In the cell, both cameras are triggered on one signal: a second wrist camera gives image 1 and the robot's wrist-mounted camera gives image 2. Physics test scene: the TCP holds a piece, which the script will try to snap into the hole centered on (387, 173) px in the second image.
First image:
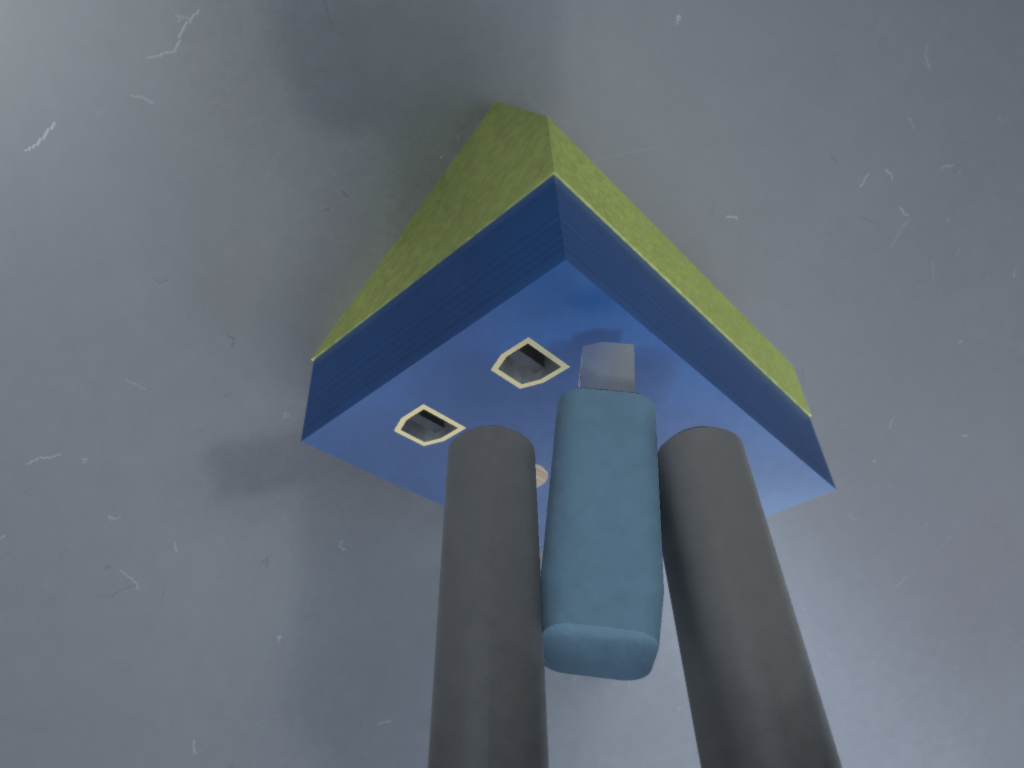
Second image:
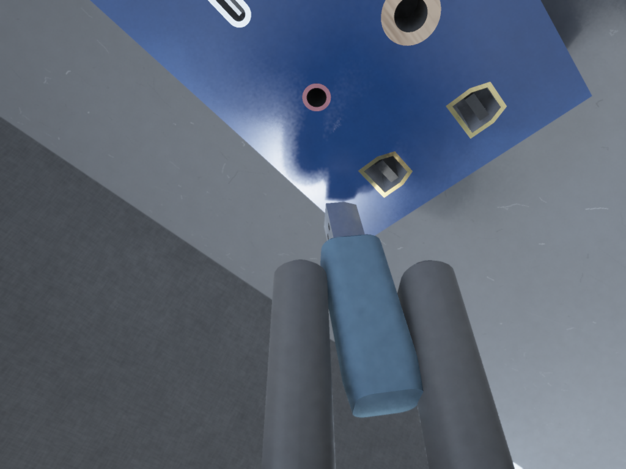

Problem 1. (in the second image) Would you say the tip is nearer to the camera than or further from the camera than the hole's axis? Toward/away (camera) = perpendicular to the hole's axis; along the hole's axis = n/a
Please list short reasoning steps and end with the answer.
The second image: tip at (339, 213), hole at (387, 173)
The first image: tip at (605, 361), hole at (527, 366)
Let g be the gap along the axis, d the offset away from the second image's camera, and s the offset to the right in the second image
s ≈ -12.3 mm
In the second image it looks 6.8 mm out along the axis: 0.53 g + 0.84 d + 0.09 s = 6.8
In the first image it looks 0.3 mm out along the axis: 0.77 g - 0.63 d + 0.06 s = 0.3
Solving: g = 6.0 mm, d = 5.6 mm
Answer: Further
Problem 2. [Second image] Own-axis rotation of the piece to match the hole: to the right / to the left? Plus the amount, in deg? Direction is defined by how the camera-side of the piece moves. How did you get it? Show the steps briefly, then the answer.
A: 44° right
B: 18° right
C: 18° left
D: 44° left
Across its tip, its midline runs from (324, 214) to (354, 212)
Matched to the hole, that would run from (328, 221) to (351, 205)
So it's rolled about 44° to the right
Answer: D
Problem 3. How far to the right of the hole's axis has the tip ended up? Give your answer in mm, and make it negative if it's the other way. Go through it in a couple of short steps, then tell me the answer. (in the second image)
Tip at (339, 213), hole at (387, 173)
Gap along the axis ≈ 6.0 mm
Pushed straight in, it lands at (339, 199)
Its miss has a component of 50.8 px to the left
Scale that way ≈ 4.14 px/mm
Offset = 50.8 / 4.14 = 12.3 mm
Answer: -12.3
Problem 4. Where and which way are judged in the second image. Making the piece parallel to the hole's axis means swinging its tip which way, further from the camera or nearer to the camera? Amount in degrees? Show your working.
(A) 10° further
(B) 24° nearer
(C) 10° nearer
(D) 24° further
If it were straight, the piece would be seen about 37° from end-on
It's seen about 47° from end-on
Its rear end leans 47 - 37 = 10° further from the camera, so its tip points nearer to the camera
Answer: A
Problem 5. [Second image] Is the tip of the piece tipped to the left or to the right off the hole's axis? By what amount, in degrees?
Left, 7°
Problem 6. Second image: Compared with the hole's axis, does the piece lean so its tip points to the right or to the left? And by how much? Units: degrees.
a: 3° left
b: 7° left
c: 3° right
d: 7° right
b
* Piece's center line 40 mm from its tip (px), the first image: (598, 603)
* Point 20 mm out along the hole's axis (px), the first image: (535, 472)
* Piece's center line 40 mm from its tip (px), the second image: (379, 372)
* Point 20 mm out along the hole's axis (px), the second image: (398, 224)
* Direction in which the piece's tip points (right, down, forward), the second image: [-0.14, -0.74, 0.66]
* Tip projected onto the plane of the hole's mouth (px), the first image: (600, 331)
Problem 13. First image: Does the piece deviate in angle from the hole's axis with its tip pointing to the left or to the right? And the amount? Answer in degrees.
Right, 8°
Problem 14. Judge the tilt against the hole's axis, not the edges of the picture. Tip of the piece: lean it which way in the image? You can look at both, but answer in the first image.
Left
